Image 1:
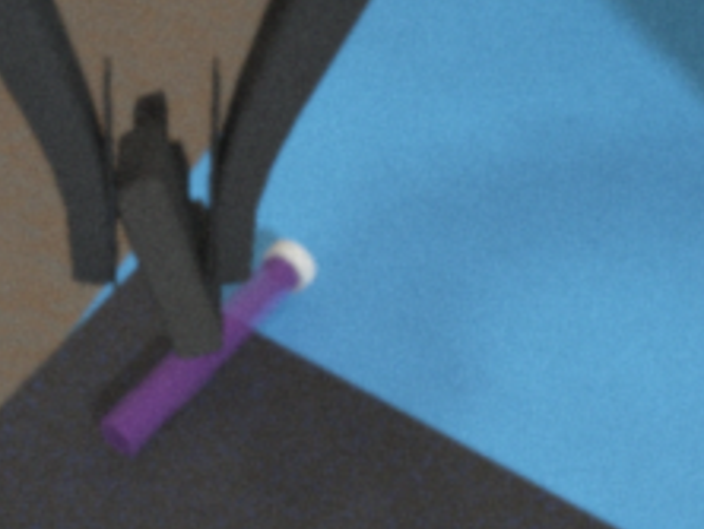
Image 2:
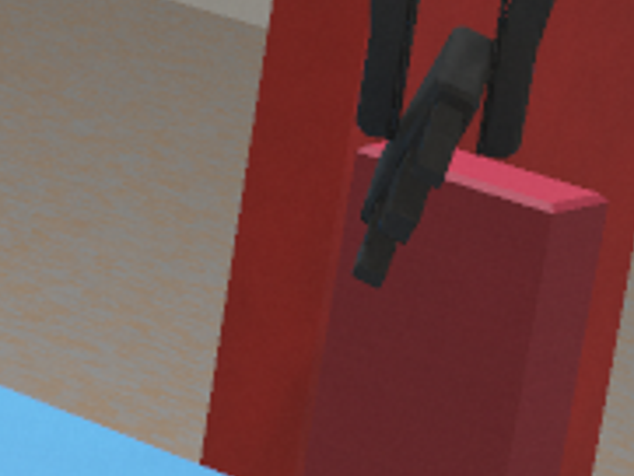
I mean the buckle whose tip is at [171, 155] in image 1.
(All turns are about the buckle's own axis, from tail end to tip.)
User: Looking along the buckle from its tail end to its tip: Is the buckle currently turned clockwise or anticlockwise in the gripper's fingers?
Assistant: Anticlockwise
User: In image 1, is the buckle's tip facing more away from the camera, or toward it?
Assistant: Away
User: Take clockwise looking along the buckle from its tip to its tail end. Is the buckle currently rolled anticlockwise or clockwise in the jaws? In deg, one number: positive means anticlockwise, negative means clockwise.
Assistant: -19
